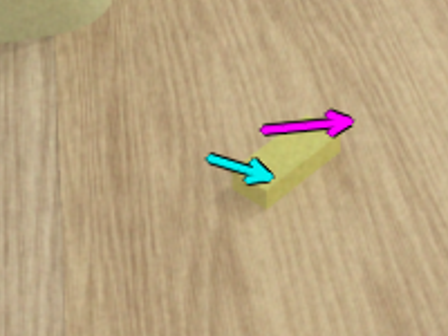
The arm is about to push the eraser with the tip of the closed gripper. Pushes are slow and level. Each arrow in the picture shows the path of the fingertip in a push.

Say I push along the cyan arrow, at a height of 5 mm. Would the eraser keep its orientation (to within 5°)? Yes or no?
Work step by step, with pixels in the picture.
The push goes from [210, 158] to [268, 176].
In the picture, it goes mostly right.
The center of mass is at [287, 160].
The push's line passes below the center of mass.
Pushing right, below the center of mass, turns it counterclockwise.
Answer: No
